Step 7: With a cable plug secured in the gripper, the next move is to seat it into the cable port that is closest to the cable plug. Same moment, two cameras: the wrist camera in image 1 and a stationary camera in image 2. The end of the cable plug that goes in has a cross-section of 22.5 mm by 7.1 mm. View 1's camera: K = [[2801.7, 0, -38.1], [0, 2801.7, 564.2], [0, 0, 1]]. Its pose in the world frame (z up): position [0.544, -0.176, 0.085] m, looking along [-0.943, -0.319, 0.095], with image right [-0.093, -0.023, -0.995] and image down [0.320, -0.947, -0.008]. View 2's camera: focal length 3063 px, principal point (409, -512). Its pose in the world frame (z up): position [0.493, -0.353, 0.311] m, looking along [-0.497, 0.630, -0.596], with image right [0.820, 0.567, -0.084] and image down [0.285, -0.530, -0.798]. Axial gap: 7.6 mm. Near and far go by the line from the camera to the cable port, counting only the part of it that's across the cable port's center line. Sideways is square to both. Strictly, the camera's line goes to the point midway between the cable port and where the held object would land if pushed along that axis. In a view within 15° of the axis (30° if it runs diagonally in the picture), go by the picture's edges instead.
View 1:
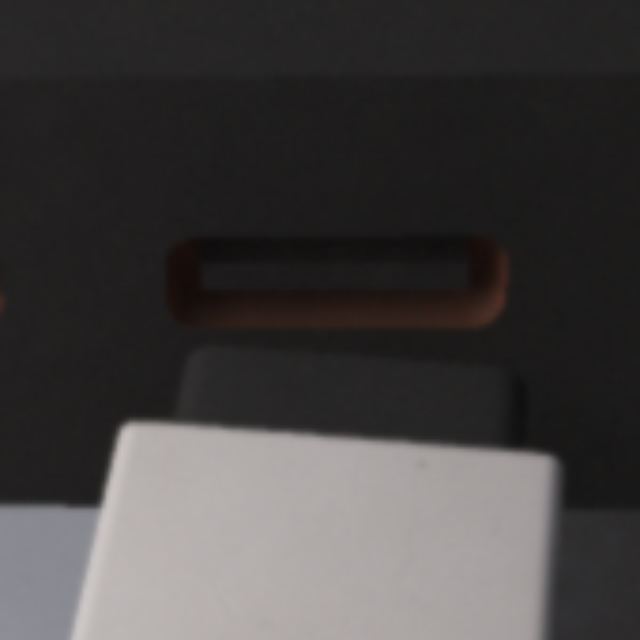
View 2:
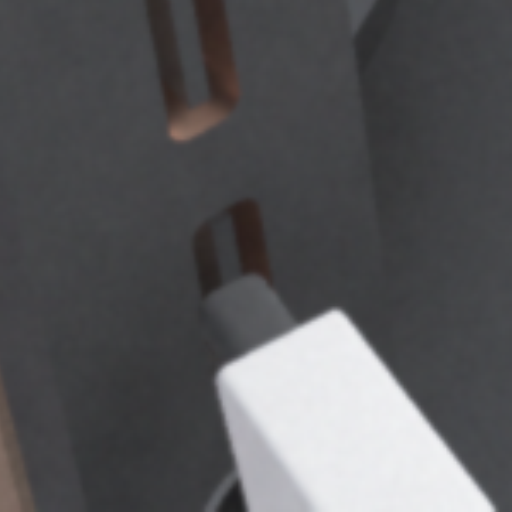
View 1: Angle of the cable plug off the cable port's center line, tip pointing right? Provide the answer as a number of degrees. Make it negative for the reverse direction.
7
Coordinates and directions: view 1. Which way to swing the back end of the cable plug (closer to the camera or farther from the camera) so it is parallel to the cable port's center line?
closer
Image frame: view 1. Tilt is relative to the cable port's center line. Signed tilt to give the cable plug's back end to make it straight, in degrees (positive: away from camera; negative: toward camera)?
-4°
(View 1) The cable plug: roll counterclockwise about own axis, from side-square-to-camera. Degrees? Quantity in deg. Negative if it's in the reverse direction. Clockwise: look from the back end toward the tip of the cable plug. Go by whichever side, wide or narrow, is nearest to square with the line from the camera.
5
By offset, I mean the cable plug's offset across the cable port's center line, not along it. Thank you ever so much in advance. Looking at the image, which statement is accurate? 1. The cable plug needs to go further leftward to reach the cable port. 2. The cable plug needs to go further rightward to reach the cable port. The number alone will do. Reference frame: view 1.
1
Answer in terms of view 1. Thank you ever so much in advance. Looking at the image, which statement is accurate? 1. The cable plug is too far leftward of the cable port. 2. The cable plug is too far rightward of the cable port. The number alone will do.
2
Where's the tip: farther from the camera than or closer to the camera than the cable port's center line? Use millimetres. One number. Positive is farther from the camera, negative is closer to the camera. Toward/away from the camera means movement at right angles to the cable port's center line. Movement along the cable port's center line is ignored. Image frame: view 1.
3.8
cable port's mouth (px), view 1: (334, 282)
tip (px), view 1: (354, 394)
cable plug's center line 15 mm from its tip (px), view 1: (331, 550)
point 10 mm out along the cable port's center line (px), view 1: (337, 369)
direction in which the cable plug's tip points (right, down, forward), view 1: [0.19, -0.69, 0.70]
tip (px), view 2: (247, 369)
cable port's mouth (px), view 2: (237, 288)
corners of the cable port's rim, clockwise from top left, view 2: (188, 229), (256, 190), (283, 344), (218, 383)
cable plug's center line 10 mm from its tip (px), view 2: (296, 437)
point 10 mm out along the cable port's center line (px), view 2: (293, 357)
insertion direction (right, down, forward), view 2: [-0.56, -0.46, 0.69]
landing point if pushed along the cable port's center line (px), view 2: (205, 317)
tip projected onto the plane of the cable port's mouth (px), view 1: (351, 328)
